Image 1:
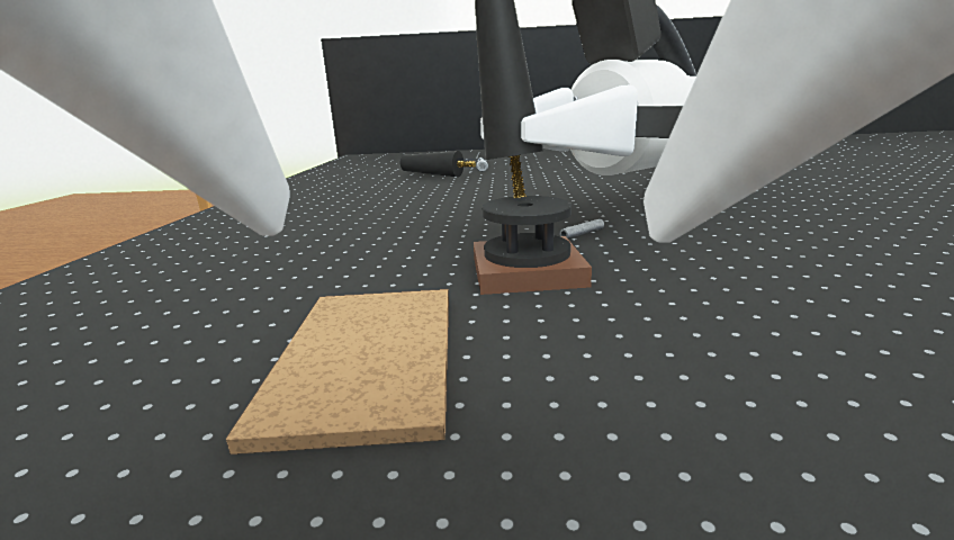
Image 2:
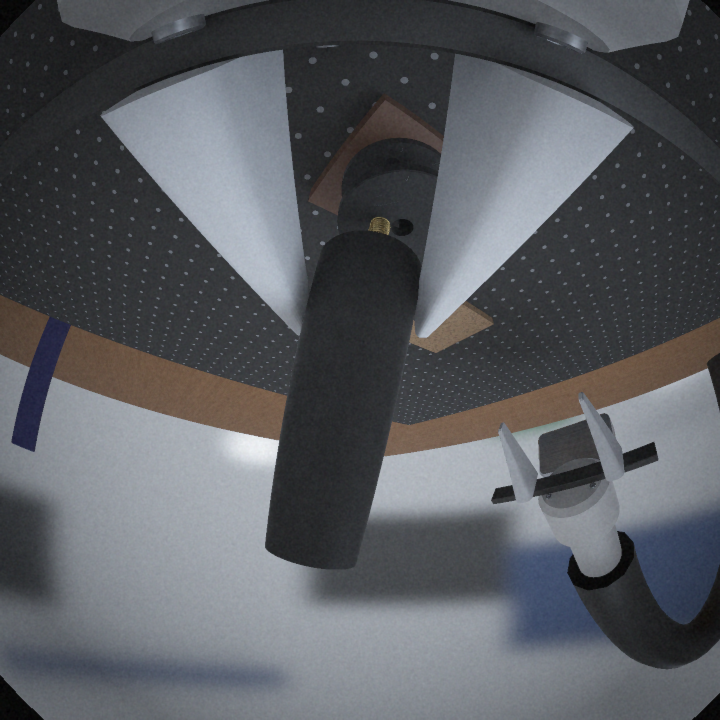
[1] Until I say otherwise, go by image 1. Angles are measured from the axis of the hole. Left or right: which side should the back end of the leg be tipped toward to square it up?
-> Right
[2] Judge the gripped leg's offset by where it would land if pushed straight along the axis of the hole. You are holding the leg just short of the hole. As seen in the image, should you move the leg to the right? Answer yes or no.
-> Yes
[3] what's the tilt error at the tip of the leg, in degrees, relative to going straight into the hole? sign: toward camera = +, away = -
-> +7°
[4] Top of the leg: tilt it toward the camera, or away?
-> Toward
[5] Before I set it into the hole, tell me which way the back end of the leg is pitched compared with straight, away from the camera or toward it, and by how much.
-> Away from the camera by 7°
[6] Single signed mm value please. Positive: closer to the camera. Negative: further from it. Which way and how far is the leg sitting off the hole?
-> -6.9
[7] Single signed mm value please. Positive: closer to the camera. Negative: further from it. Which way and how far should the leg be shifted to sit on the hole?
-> 6.9
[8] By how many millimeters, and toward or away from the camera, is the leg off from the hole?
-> 6.9 mm away from the camera.
